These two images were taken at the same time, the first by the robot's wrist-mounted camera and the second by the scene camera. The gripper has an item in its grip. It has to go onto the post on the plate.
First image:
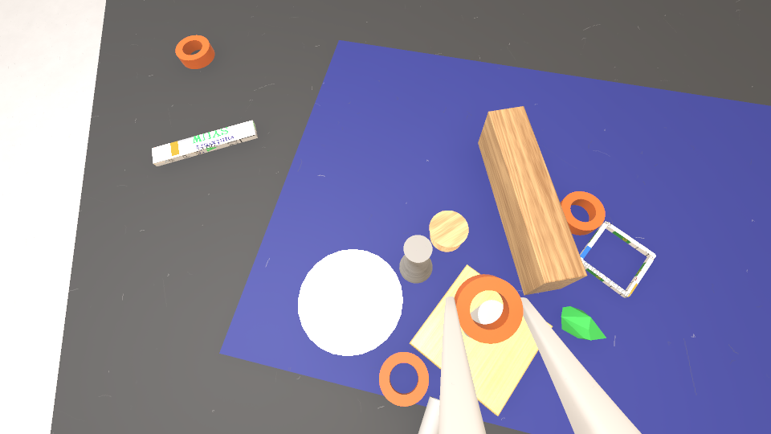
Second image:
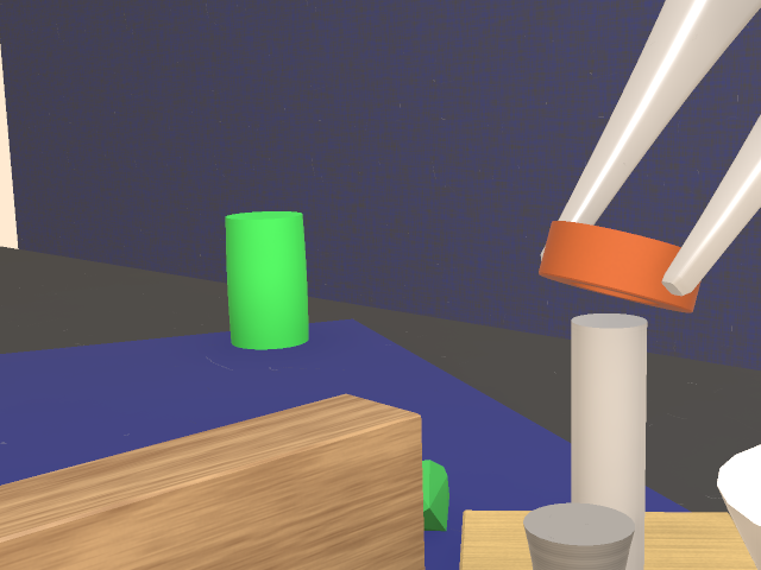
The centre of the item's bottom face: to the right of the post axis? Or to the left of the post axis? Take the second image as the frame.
Right
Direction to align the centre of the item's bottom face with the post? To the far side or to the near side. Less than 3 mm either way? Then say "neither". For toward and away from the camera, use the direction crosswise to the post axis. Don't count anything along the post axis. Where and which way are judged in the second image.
Far side
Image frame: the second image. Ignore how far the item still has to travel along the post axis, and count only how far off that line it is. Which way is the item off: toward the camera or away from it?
Toward the camera, 6.5 mm.
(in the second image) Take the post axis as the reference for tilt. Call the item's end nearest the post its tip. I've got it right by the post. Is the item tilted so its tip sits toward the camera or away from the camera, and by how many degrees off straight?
Tip toward the camera, 13°
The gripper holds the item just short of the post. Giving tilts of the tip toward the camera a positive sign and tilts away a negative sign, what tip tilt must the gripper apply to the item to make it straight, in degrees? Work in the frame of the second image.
-13°
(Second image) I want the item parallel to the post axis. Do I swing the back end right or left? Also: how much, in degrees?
14 degrees left
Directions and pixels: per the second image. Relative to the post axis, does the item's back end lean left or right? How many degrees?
14 degrees right
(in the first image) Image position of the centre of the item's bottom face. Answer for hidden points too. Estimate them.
(484, 305)
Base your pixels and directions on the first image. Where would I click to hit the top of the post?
(493, 315)
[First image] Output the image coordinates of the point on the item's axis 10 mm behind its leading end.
(489, 309)
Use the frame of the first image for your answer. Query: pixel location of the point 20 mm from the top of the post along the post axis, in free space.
(502, 309)
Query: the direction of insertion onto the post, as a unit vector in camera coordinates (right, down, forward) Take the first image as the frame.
[0.02, 0.38, 0.93]
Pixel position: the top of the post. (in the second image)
(608, 320)
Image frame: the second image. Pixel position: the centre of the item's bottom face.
(614, 293)
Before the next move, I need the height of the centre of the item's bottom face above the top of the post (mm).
6.9
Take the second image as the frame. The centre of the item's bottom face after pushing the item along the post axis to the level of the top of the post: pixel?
(613, 327)
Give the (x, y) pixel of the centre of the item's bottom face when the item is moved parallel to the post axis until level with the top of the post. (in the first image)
(482, 307)
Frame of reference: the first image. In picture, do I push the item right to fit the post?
Yes
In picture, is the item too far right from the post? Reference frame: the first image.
No
